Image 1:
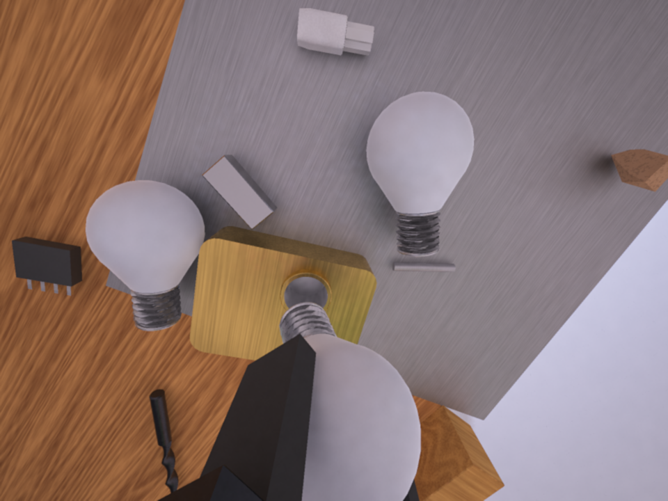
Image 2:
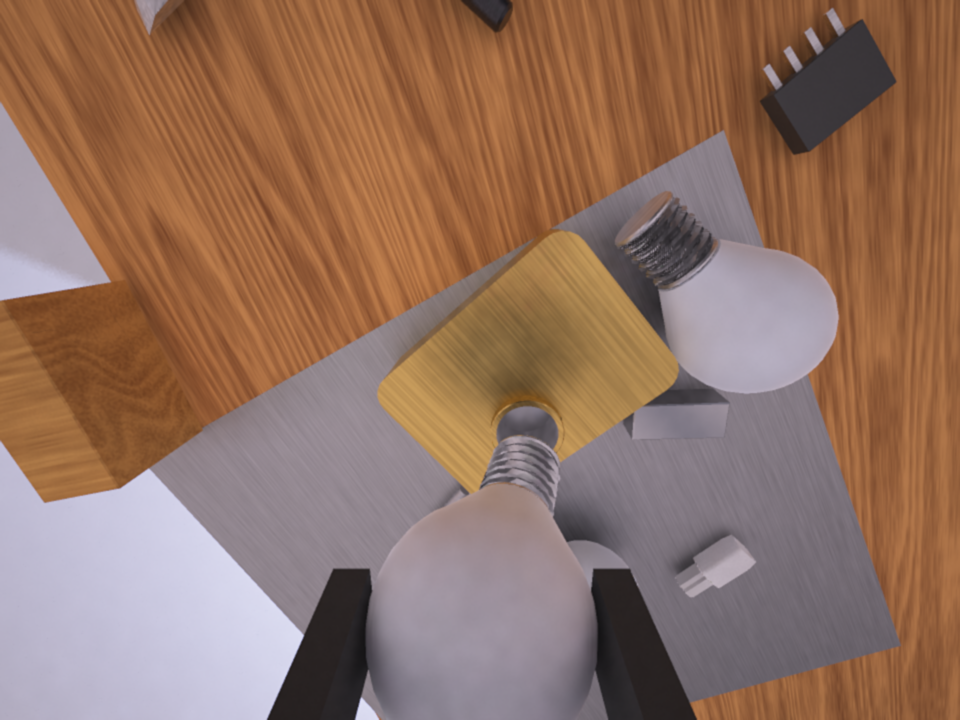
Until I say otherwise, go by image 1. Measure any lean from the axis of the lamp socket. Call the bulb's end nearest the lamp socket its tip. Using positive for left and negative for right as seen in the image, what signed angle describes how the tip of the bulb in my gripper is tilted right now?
15°
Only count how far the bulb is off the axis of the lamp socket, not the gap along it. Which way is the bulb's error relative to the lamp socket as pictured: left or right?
Left
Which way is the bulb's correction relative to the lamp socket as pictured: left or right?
Right
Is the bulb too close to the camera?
No.
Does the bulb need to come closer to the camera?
Yes.
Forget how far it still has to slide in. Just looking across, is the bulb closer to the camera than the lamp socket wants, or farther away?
farther away
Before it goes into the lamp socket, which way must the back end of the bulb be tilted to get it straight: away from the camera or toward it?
The back end must be tilted 5° toward the camera.
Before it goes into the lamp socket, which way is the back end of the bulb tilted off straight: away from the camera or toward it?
The back end is tilted 5° away from the camera.
